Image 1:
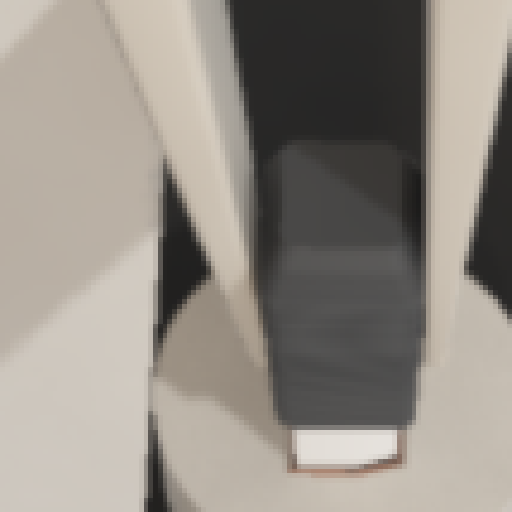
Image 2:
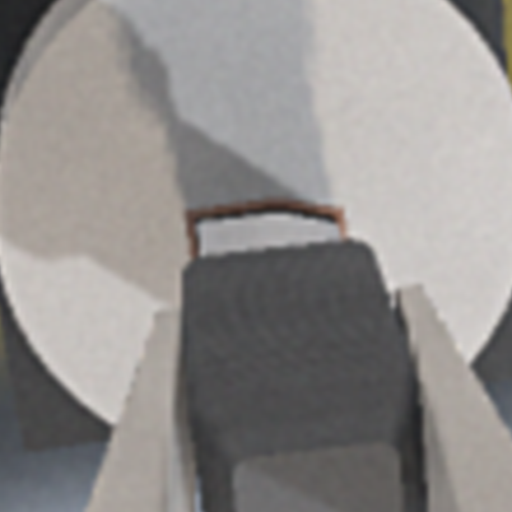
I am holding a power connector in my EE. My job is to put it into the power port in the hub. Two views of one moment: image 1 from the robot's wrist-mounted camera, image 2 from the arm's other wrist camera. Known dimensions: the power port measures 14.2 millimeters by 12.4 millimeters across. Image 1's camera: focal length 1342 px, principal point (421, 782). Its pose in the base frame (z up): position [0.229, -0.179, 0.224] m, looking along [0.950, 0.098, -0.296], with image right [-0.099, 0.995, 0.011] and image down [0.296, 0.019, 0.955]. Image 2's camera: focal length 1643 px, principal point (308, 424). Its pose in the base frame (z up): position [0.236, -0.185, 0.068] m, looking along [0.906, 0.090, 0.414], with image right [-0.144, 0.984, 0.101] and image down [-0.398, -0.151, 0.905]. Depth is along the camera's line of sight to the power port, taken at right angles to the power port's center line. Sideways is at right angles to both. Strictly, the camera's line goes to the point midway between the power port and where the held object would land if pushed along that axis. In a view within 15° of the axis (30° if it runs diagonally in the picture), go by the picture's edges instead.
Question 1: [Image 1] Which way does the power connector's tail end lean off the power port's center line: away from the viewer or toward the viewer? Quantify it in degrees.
4° toward
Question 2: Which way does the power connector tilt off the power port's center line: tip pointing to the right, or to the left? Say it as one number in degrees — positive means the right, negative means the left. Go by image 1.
3
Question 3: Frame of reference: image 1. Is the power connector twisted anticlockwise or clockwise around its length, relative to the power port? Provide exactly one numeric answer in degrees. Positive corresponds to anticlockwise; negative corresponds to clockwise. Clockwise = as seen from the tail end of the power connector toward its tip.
0
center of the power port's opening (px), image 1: (347, 430)
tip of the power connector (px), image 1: (347, 426)
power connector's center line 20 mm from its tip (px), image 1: (345, 347)
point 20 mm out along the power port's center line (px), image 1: (354, 342)
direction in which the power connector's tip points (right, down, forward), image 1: [-0.04, 0.23, 0.97]
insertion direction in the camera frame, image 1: [-0.10, 0.30, 0.95]
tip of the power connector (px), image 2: (272, 269)
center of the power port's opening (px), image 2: (271, 266)
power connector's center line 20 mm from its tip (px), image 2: (289, 355)
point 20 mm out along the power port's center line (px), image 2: (298, 335)
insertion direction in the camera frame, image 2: [-0.14, -0.40, 0.91]
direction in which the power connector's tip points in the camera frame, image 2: [-0.09, -0.47, 0.88]
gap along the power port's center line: 0.9 mm
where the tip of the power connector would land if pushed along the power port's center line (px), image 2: (271, 266)
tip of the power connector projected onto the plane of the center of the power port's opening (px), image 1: (347, 430)
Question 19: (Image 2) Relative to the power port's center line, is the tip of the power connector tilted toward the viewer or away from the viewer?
toward
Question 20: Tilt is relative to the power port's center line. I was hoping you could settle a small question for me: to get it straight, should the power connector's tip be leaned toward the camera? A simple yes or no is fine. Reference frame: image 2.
No
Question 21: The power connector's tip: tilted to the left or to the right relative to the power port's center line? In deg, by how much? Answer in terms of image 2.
4° right
